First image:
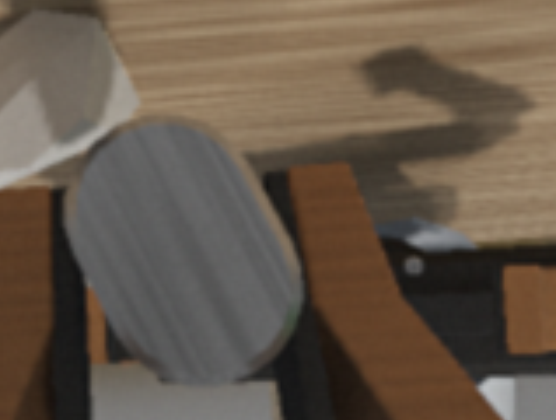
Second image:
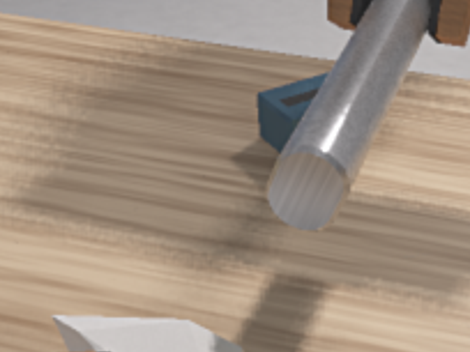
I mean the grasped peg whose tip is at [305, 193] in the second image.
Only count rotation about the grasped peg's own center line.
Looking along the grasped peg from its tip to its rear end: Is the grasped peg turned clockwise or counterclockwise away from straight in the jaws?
Clockwise

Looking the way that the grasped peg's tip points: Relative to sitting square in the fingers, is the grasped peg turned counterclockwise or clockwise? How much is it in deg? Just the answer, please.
Counterclockwise, 23 degrees

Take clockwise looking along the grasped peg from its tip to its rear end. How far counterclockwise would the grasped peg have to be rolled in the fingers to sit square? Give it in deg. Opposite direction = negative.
23

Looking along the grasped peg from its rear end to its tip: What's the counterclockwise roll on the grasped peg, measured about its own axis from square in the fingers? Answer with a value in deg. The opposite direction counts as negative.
23
